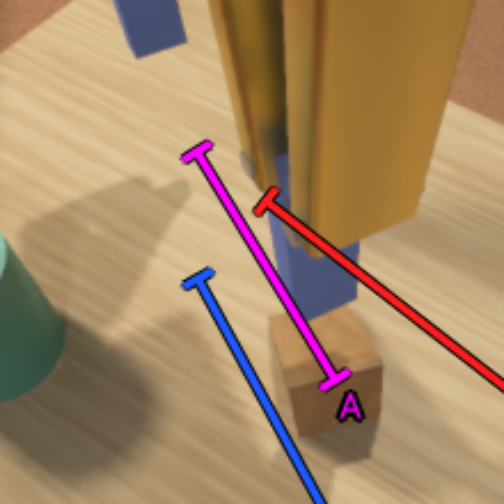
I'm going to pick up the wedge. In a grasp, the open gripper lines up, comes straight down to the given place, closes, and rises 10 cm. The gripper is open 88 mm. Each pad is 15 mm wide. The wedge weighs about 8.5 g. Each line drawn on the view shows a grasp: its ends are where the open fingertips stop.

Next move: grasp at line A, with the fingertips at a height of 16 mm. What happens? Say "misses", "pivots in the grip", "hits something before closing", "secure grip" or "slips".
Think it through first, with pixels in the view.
Open fingertips: (196, 151) and (335, 380)
Way in: a finger hits the wedge at (373, 359).
Answer: hits something before closing
